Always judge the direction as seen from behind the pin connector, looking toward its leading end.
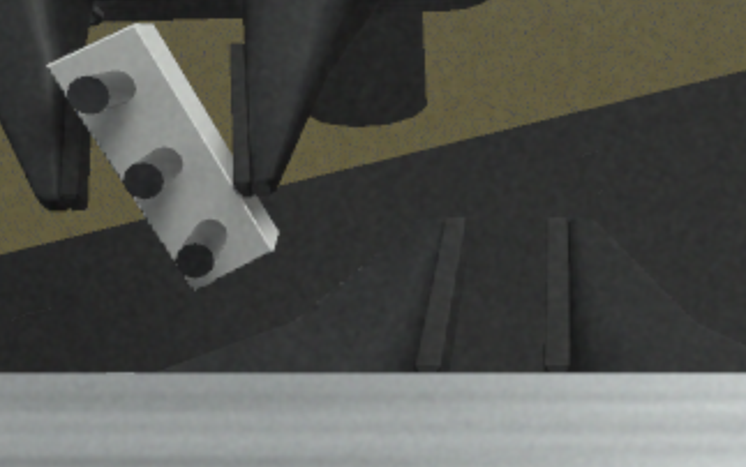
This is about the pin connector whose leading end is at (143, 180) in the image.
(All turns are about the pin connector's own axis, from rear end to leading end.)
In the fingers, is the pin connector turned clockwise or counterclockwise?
clockwise

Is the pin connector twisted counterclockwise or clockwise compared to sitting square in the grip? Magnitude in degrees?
23° clockwise
